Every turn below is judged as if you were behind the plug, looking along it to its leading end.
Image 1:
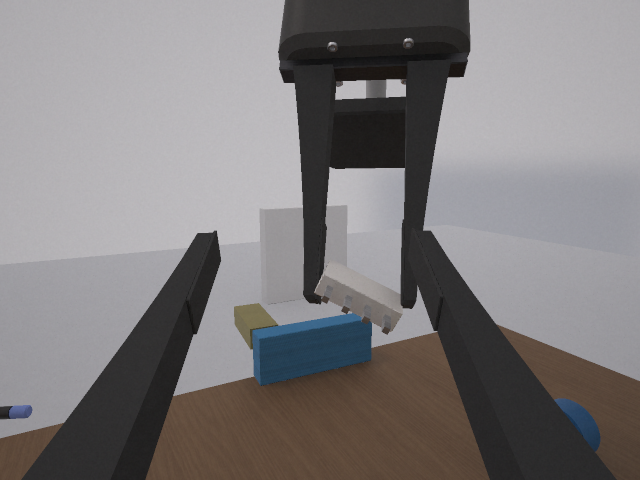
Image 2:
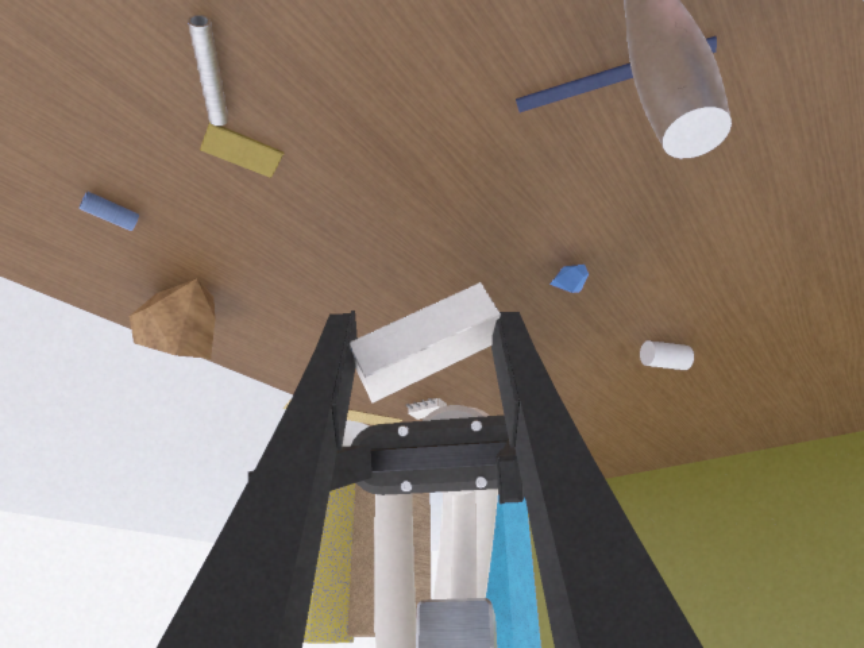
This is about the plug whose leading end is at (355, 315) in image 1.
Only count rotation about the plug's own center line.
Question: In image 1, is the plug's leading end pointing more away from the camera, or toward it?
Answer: Toward
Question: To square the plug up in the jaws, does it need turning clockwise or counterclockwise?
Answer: Clockwise
